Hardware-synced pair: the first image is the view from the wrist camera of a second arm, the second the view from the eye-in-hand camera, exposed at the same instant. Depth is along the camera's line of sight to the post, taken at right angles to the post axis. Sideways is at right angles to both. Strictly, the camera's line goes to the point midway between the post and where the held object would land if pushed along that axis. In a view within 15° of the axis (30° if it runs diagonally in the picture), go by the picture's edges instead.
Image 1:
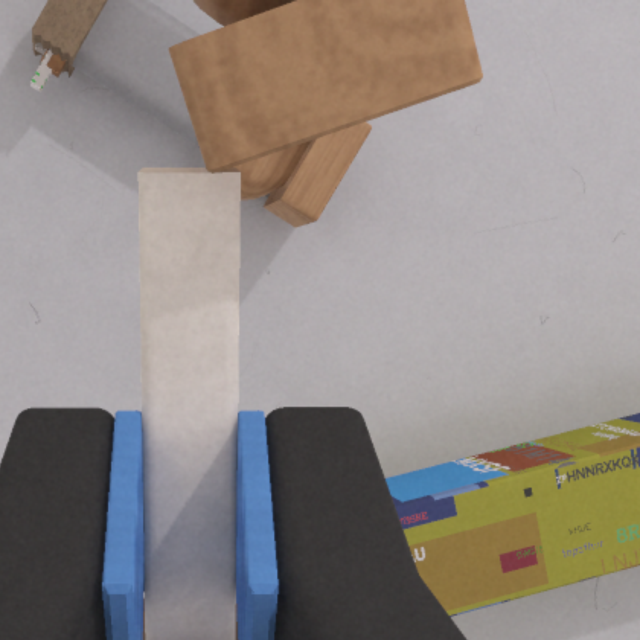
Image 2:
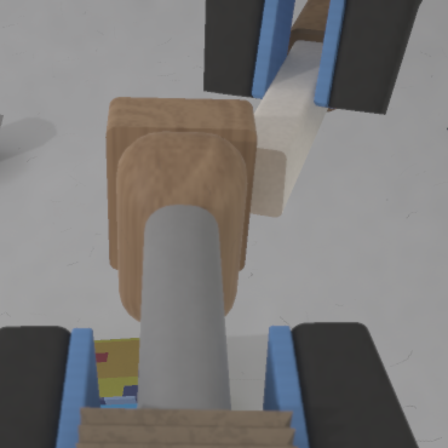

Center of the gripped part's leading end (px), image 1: [331, 128]
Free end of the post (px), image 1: [189, 169]
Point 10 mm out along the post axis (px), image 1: [189, 34]
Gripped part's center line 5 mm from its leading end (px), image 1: [313, 62]
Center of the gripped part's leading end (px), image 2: [178, 171]
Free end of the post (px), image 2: [258, 182]
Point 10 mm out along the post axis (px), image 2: [240, 218]
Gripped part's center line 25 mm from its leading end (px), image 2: [180, 276]
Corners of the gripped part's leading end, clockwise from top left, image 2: [108, 95], [253, 98], [240, 238], [112, 236]
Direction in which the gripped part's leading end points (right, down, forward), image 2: [0.00, -0.68, 0.74]
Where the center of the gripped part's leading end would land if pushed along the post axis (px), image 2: [185, 161]
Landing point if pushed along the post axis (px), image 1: [330, 170]
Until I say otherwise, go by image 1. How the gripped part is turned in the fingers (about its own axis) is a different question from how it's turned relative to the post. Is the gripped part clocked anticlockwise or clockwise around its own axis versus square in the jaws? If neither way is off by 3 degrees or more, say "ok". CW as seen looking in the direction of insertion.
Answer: ok
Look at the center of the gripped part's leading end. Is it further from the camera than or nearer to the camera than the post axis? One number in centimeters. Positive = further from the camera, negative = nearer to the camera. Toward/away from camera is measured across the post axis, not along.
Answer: -0.1
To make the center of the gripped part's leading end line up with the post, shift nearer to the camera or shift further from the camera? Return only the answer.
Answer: Further
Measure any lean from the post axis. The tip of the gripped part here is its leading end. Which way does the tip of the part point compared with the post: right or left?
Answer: Right
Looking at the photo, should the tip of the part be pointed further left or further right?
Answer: It should be pointed further left.
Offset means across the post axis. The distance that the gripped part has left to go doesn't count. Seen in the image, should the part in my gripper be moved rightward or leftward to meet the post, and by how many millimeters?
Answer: Leftward, 11 mm
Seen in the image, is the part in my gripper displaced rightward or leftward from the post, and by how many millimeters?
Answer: Rightward, 11 mm
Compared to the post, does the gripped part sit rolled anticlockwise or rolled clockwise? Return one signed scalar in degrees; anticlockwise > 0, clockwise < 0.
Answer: -2
